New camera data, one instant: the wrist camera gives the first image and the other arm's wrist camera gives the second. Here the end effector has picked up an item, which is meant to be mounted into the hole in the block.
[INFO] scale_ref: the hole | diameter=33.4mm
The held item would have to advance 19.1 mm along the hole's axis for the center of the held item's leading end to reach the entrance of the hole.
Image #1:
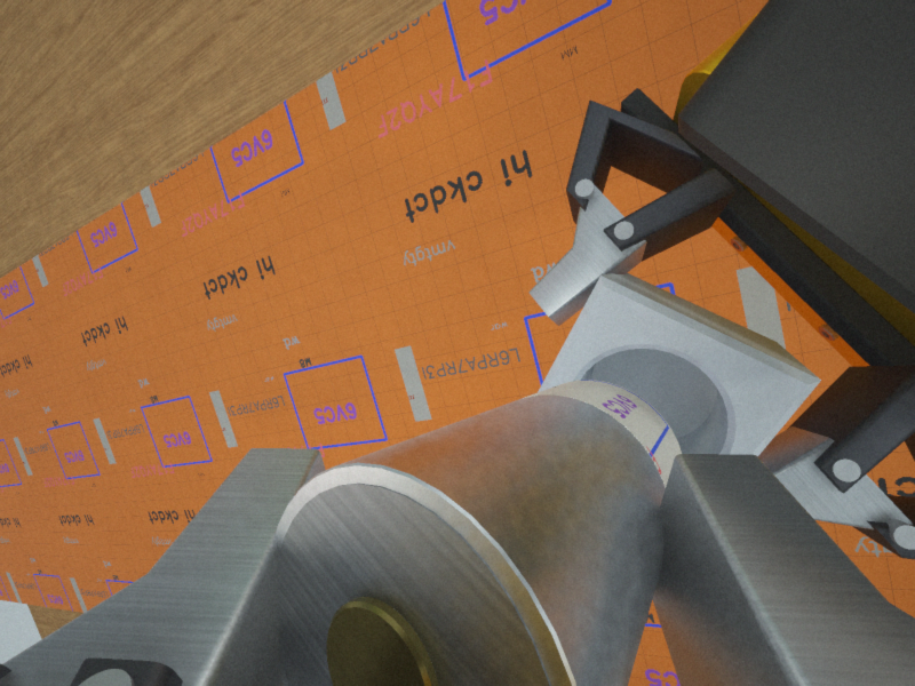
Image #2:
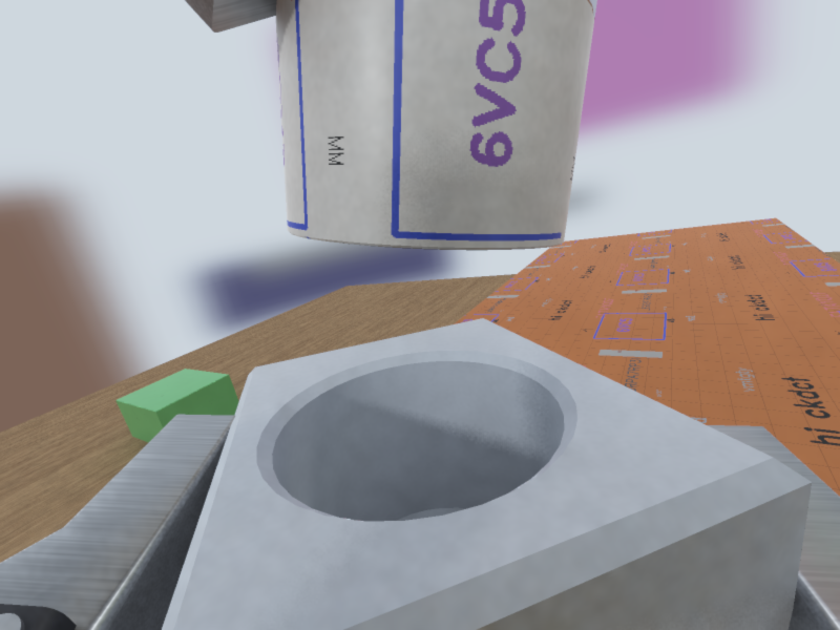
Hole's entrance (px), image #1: [643, 420]
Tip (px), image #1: [592, 460]
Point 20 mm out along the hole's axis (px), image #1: [635, 455]
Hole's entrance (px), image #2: [415, 404]
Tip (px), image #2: [425, 235]
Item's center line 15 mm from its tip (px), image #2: [430, 104]
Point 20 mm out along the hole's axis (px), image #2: [391, 236]
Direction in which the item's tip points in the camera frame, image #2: [-0.04, 0.96, 0.28]
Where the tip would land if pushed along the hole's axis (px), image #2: [442, 375]
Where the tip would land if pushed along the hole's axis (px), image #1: [606, 427]
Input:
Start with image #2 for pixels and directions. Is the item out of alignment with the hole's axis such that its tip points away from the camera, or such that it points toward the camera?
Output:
Away
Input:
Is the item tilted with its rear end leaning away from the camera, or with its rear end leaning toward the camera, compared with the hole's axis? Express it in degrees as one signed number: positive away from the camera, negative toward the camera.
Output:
-2
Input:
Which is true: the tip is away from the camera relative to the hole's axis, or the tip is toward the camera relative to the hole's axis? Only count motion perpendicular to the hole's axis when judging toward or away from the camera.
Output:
Away
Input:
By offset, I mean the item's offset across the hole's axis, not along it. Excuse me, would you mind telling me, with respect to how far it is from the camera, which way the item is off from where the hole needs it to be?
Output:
Too far from the camera
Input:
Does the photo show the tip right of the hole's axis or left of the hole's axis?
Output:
Right
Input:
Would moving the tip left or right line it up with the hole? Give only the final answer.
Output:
Left
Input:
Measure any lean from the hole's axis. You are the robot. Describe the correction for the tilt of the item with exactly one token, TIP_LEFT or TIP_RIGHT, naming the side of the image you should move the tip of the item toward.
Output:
TIP_RIGHT
